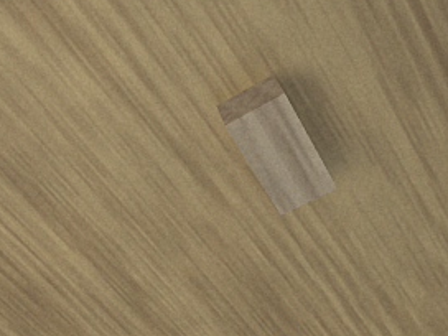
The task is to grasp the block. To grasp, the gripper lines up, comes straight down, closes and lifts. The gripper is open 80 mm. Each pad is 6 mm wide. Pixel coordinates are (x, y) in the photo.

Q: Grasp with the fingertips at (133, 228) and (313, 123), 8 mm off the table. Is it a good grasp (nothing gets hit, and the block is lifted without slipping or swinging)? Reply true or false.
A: true
